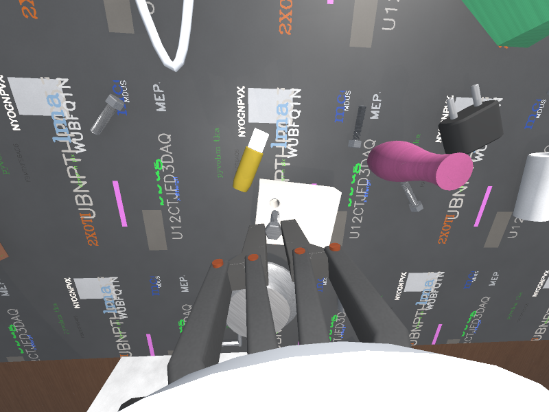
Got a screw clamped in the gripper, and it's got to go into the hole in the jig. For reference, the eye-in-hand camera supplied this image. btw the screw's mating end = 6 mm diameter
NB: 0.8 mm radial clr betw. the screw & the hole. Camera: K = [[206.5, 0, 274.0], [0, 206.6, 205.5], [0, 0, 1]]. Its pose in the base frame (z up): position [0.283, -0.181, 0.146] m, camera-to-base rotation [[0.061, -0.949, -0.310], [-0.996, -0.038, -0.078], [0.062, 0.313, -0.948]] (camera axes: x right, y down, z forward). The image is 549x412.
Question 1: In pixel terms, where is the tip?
(275, 213)
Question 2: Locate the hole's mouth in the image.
(274, 203)
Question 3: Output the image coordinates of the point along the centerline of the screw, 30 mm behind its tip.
(273, 232)
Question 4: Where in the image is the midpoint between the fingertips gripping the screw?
(273, 229)
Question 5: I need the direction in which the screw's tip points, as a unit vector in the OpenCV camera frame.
[0.05, -0.35, 0.94]
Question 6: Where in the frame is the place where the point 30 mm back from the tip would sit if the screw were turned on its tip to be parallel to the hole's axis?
(278, 230)
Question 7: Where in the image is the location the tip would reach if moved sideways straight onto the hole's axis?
(275, 208)
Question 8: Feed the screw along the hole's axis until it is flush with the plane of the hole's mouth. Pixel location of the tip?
(274, 208)
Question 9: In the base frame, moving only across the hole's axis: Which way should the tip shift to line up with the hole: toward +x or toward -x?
+x
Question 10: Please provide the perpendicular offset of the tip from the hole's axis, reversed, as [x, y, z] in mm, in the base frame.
[4.0, 0.1, 0.0]
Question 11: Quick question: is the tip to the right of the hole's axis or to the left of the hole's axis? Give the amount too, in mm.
left, 1 mm
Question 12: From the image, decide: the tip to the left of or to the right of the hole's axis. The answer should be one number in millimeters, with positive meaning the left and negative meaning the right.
1
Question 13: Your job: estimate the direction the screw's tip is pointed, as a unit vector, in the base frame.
[0.04, -0.11, -0.99]
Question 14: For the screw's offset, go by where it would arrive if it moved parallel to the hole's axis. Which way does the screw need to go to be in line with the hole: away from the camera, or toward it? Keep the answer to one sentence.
It needs to go toward the camera.
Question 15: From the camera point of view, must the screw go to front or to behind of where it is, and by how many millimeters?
To front, 4 mm
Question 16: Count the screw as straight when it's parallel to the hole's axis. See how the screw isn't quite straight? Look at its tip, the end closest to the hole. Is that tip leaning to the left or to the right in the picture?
Right
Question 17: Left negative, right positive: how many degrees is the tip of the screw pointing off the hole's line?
6°
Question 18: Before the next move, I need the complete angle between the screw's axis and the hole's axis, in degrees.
6°
